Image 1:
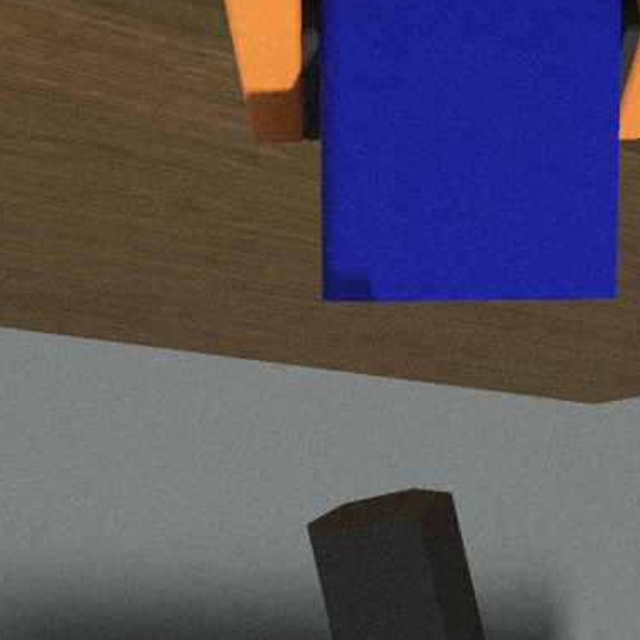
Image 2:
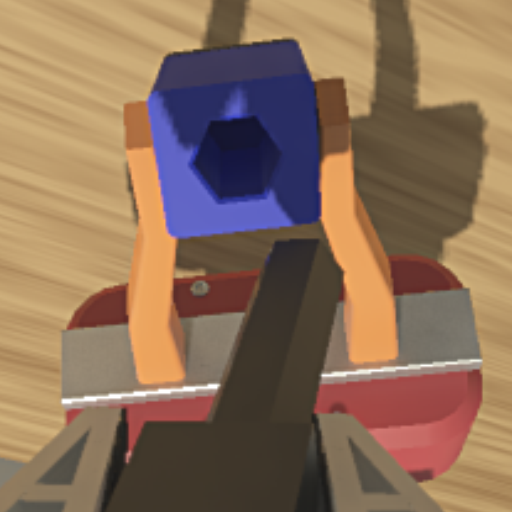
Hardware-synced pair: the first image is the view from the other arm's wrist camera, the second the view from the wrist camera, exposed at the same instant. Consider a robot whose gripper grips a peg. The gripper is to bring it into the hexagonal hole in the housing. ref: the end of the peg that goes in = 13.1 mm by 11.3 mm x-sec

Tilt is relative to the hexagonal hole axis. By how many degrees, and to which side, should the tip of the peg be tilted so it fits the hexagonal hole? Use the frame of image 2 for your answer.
12.3° to the left
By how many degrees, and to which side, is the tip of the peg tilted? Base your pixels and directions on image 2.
12.3° to the right
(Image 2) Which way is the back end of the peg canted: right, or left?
It's canted left.
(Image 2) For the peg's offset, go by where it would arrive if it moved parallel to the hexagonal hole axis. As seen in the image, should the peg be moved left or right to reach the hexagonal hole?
Left
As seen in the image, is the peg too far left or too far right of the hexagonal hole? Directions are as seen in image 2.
Too far right
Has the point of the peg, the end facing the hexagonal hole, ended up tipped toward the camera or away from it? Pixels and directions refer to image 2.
Toward the camera
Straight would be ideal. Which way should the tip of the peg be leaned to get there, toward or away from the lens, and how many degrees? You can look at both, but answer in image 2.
Away from the lens, 7.5°
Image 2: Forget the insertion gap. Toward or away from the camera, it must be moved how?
Toward the camera
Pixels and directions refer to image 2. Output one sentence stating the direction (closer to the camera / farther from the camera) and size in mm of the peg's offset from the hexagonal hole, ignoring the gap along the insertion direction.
The peg is 13 mm farther from the camera.
